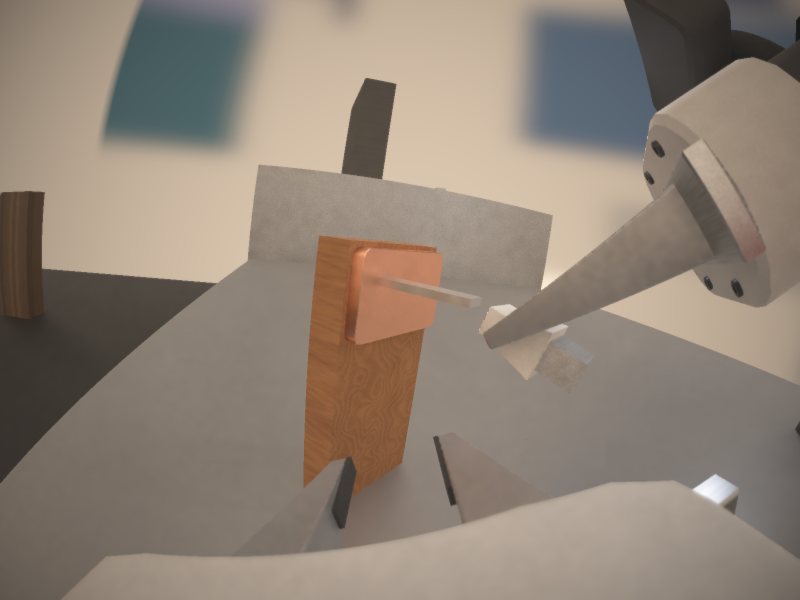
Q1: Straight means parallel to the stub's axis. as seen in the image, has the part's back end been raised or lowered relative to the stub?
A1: it's been lowered.

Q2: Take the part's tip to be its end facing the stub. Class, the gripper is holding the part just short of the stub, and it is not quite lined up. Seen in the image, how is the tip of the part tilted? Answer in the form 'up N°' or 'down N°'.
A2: up 16°

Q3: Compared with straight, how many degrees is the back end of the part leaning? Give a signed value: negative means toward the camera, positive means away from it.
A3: -2°

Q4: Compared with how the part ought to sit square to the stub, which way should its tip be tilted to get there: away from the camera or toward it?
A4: Toward it

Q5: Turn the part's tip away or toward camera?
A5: toward

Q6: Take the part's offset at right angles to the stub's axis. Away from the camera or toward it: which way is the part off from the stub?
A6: away

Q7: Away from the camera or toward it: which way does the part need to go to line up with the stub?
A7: toward

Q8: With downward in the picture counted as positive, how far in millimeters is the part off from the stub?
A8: +3.5 mm

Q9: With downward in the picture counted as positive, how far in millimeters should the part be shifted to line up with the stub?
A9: -3.5 mm
